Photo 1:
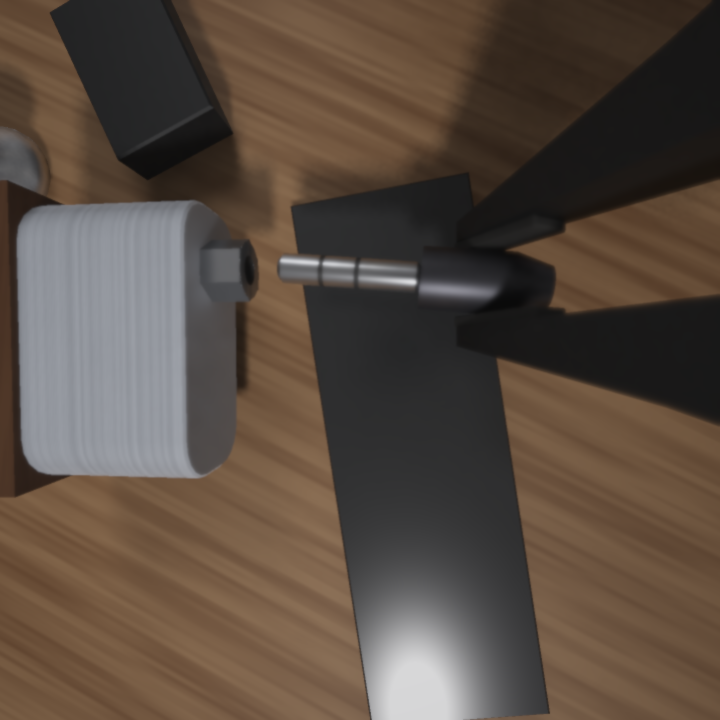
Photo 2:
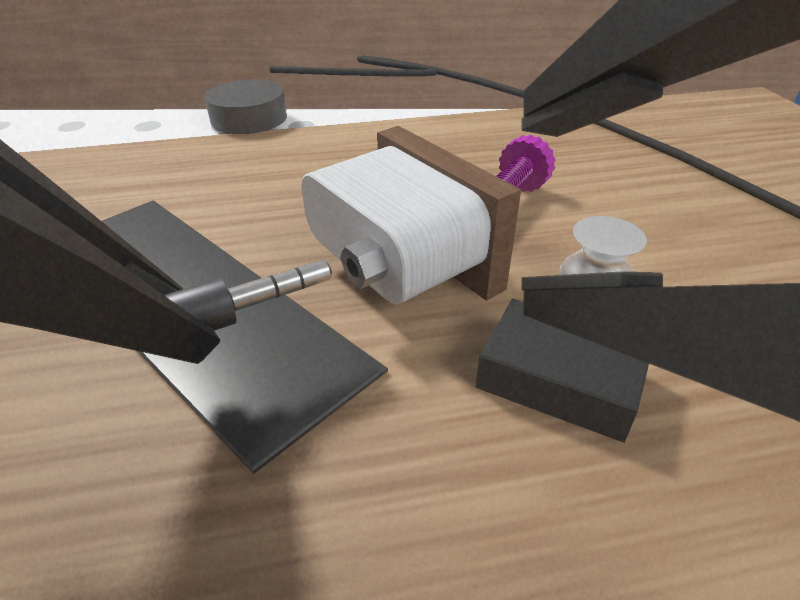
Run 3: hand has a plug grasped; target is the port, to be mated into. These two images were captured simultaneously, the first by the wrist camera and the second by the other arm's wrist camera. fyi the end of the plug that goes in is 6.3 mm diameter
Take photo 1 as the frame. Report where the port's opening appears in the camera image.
(249, 270)

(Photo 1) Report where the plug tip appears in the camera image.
(280, 267)

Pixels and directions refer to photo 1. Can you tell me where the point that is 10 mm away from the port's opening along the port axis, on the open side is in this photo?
(293, 269)

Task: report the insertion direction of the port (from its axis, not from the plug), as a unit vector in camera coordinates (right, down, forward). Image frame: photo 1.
[-1.00, 0.00, 0.09]

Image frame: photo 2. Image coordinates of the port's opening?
(352, 268)

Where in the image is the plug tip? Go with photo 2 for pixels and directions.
(328, 269)

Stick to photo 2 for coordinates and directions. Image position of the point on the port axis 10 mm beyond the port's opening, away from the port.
(324, 280)

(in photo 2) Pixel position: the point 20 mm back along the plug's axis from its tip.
(263, 289)

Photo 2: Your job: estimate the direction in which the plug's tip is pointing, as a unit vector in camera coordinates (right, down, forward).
[0.85, -0.31, 0.43]

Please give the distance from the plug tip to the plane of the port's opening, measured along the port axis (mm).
8

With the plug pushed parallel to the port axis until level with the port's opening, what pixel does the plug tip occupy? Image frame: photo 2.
(351, 259)

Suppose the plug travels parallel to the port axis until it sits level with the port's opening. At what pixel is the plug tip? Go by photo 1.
(244, 268)

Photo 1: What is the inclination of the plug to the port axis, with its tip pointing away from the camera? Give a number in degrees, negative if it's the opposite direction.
+4

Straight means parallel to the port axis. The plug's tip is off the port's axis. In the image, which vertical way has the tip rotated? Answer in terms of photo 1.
Up

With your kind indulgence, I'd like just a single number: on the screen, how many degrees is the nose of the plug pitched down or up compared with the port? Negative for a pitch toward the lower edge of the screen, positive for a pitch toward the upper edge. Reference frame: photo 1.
+5°

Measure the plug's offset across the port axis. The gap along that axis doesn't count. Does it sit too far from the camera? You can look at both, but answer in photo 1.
No.

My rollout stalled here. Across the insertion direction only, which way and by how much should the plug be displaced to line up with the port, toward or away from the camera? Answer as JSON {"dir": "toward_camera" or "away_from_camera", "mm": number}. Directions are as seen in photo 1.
{"dir": "away_from_camera", "mm": 3}

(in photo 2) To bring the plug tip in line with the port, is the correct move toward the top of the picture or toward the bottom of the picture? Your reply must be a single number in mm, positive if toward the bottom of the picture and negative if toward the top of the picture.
+3
